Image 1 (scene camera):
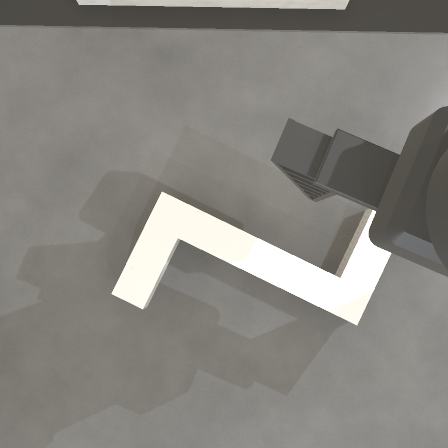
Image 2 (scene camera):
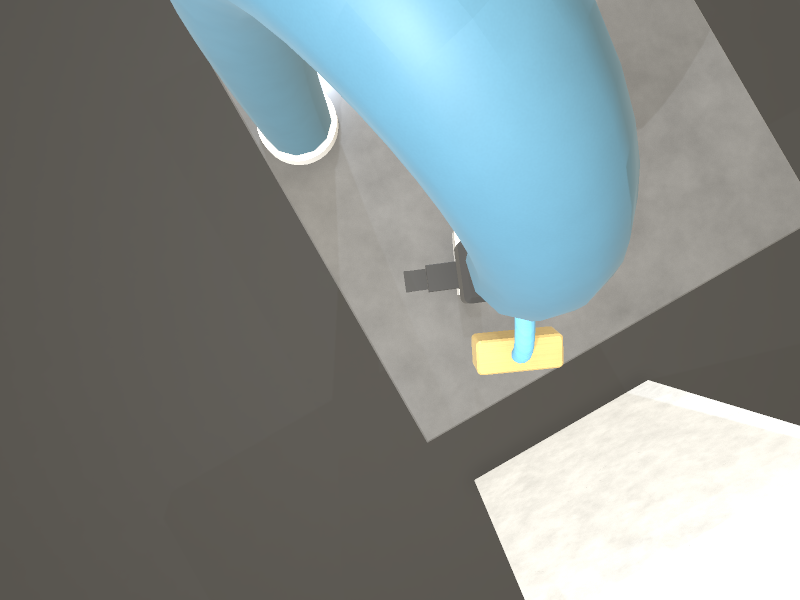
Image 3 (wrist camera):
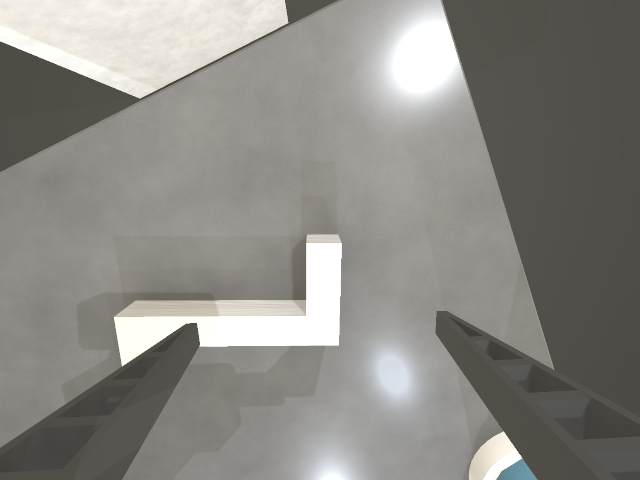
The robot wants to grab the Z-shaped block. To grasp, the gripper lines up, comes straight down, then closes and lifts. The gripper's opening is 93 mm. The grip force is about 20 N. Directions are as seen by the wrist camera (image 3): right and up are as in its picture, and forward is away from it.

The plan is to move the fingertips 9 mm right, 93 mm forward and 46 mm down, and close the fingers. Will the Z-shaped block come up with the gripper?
No.

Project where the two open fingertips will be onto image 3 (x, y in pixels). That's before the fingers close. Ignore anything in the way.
(265, 357) and (397, 351)

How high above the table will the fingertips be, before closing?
18 mm
